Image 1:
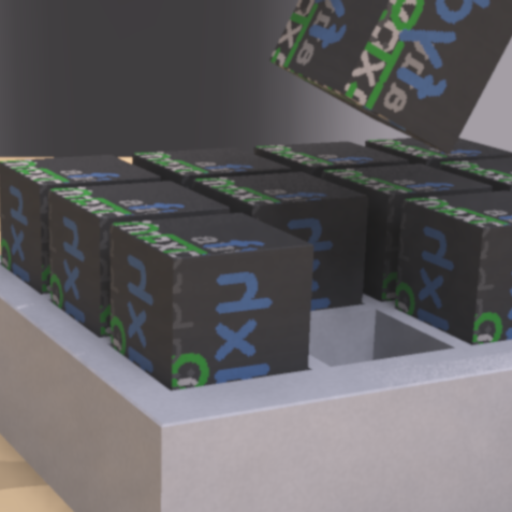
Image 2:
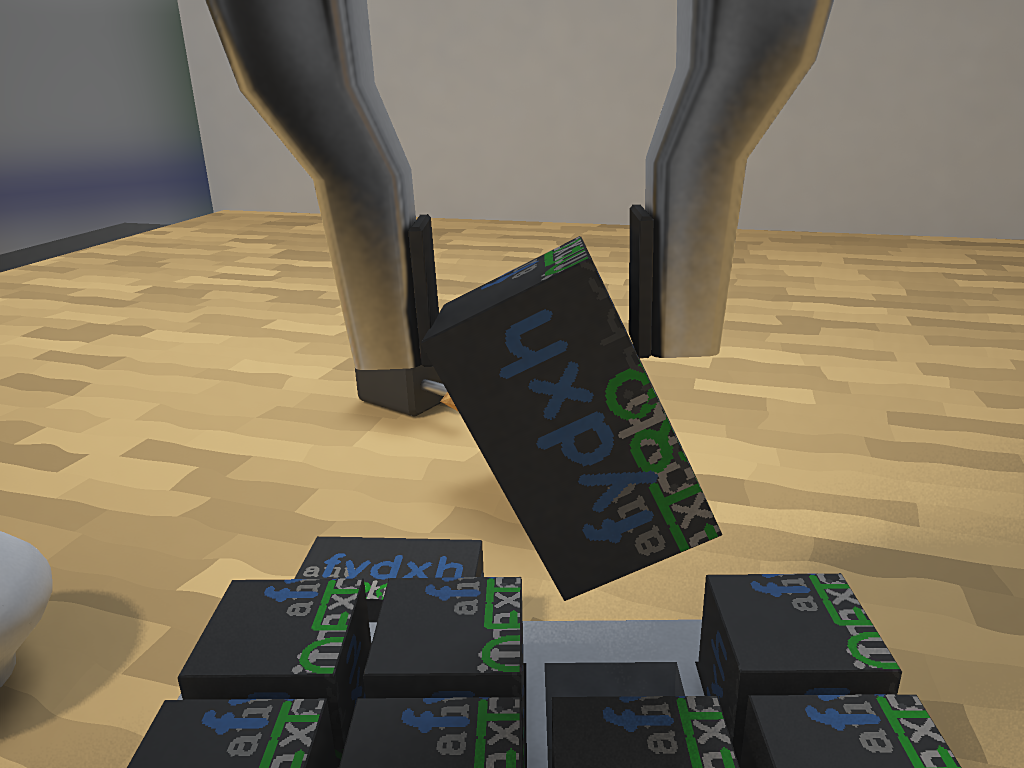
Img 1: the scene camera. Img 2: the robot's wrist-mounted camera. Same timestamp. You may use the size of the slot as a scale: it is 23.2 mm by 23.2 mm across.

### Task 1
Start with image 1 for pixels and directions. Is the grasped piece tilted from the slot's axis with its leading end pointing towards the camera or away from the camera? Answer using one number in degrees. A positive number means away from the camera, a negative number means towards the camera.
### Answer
-10

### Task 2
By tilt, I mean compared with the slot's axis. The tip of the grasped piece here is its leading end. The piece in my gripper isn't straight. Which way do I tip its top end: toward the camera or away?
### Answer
Toward the camera.

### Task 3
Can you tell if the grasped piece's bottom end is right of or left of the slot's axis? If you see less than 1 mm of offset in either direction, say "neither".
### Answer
left

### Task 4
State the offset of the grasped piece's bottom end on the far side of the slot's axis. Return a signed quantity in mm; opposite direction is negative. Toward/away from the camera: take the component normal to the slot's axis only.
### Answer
0

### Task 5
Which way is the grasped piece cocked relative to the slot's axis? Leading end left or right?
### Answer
left

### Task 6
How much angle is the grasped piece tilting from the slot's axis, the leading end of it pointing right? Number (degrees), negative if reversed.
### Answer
-25
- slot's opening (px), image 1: (354, 336)
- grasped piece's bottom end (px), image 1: (358, 107)
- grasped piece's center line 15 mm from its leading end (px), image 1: (405, 16)
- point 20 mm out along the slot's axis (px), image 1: (362, 213)
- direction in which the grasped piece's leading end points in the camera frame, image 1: [-0.46, 0.87, 0.18]
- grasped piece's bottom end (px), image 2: (632, 528)
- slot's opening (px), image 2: (617, 713)
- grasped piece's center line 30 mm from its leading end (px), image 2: (539, 346)
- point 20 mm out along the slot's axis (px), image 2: (621, 613)
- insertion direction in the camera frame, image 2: [0.02, 0.92, 0.39]
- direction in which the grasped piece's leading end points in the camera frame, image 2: [0.45, 0.86, 0.25]
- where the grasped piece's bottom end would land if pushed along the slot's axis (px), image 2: (624, 719)
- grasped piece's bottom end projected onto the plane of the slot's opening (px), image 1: (345, 334)
